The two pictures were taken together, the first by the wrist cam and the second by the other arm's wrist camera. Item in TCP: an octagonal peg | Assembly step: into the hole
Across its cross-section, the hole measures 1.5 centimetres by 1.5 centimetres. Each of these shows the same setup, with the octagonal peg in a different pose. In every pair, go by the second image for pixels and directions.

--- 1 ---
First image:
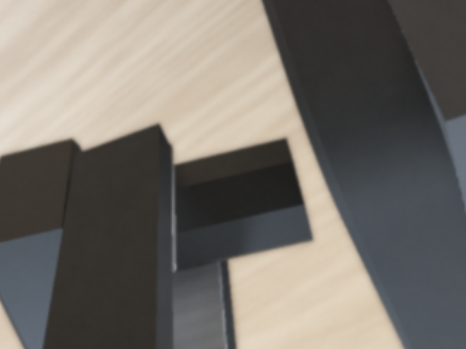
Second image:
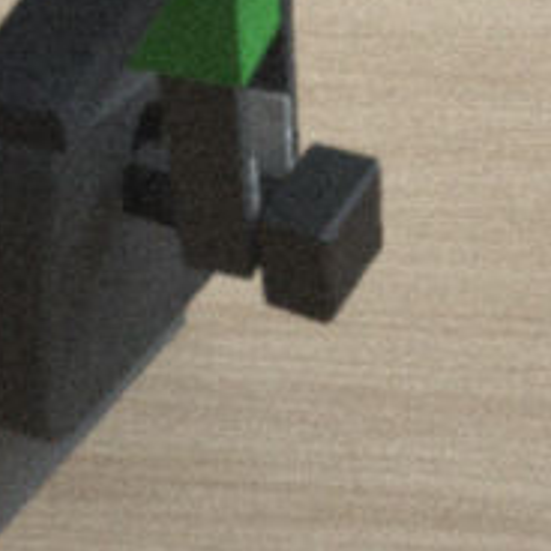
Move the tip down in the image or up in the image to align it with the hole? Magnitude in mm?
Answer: 6.8 mm up

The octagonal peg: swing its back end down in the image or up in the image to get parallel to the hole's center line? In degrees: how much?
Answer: 4° up

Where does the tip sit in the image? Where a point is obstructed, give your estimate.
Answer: (141, 179)

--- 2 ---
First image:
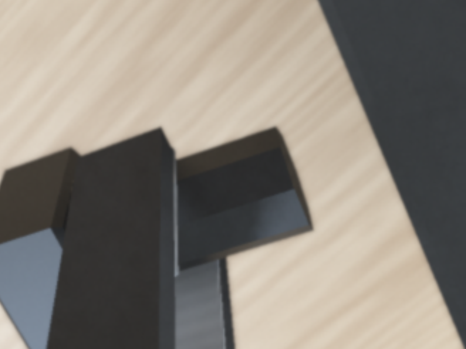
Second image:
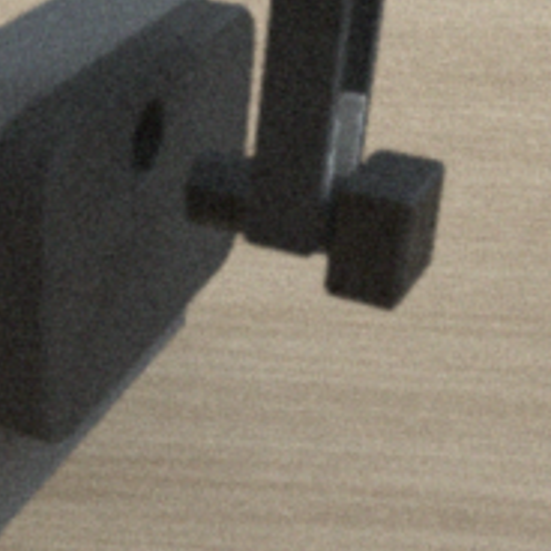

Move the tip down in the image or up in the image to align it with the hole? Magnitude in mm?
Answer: 6.0 mm up

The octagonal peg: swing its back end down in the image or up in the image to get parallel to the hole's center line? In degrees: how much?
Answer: 1° up

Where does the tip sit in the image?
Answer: (199, 185)

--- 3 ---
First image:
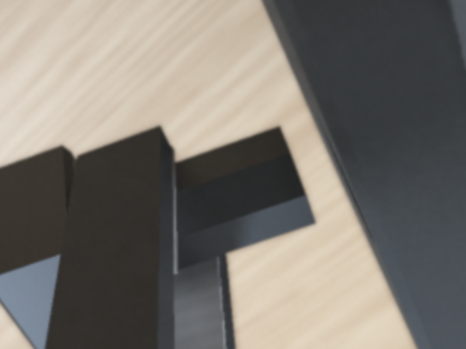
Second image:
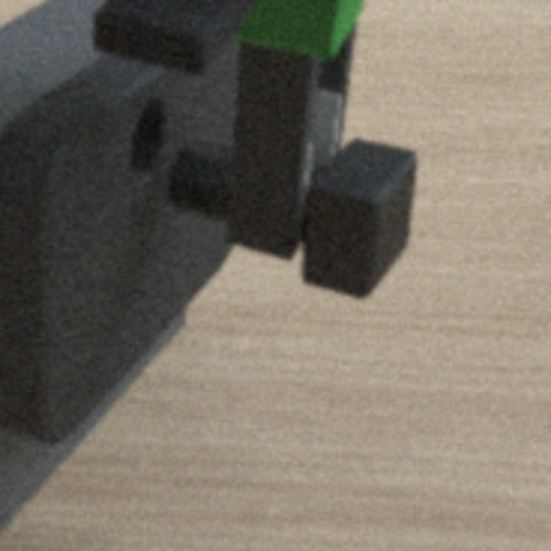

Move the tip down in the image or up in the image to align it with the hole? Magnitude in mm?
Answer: 4.6 mm up

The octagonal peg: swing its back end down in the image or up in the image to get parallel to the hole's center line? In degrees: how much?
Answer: 2° up

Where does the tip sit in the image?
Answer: (184, 174)
